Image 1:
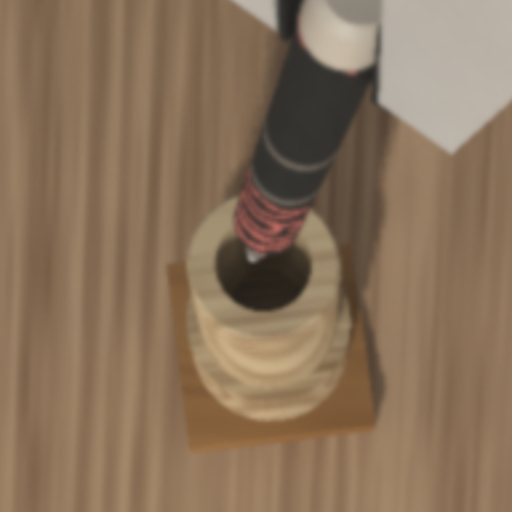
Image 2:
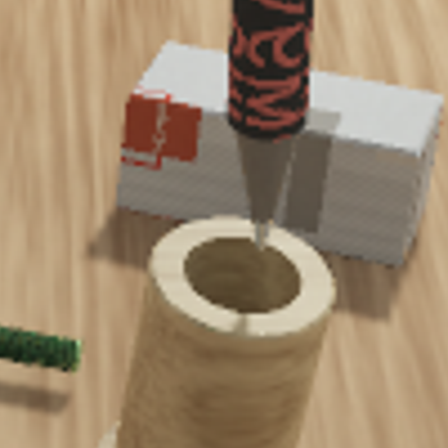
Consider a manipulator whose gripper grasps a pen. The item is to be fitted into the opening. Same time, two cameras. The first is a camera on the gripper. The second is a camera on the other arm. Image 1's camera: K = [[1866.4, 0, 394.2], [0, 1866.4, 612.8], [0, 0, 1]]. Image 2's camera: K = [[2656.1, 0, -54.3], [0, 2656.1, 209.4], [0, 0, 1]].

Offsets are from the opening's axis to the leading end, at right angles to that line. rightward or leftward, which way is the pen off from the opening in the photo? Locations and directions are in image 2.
rightward
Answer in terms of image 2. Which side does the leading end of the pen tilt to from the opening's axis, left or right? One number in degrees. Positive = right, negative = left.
8
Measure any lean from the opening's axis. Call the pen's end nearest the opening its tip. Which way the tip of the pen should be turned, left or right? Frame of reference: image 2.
It should be turned to the left.
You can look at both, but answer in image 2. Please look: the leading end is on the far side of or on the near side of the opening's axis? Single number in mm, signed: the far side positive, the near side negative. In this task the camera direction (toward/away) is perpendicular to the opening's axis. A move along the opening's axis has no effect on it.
0.5
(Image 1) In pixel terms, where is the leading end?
(252, 257)
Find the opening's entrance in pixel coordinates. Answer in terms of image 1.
(263, 264)
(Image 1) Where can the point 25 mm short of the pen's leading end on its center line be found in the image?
(274, 202)
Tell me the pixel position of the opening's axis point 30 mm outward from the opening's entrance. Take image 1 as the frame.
(257, 193)
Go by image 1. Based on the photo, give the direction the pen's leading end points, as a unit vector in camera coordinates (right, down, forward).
[-0.18, 0.07, 0.98]
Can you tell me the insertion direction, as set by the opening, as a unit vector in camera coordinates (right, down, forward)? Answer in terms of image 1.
[-0.05, 0.09, 1.00]
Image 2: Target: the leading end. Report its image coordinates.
(260, 247)
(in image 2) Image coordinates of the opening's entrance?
(242, 274)
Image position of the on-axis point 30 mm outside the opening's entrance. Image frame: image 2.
(292, 46)
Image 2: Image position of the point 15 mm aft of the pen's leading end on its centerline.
(266, 133)
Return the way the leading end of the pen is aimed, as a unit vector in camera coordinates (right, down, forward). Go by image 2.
[0.04, 0.79, 0.61]
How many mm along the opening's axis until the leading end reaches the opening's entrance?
3.7 mm
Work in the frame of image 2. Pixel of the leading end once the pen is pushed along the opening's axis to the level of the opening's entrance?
(254, 274)
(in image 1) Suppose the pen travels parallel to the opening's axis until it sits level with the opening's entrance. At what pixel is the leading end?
(253, 265)
